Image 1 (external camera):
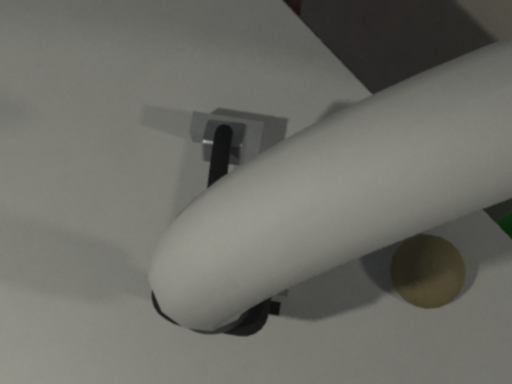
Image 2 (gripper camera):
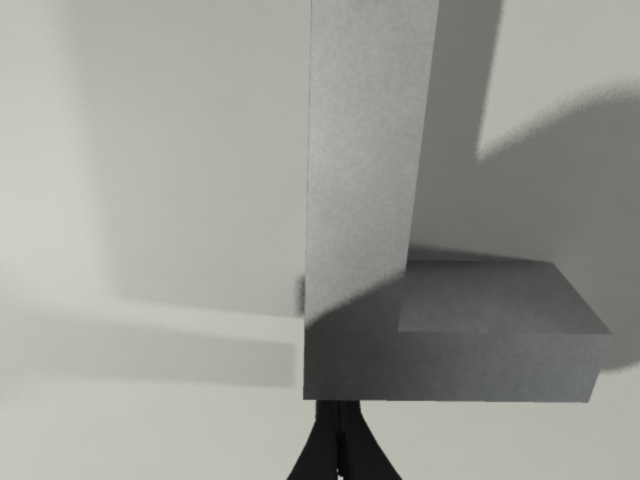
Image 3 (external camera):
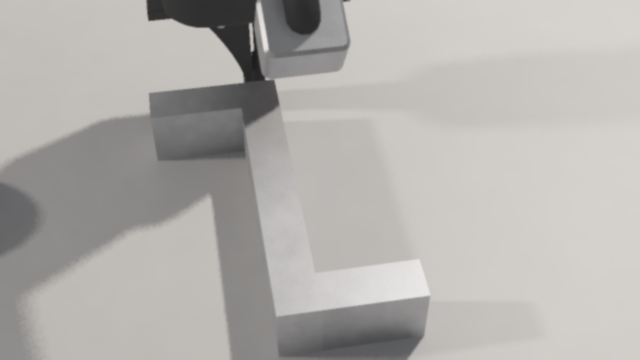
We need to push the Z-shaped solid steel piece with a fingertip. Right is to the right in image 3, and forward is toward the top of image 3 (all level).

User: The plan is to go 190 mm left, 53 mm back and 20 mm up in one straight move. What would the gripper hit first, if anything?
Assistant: Nothing
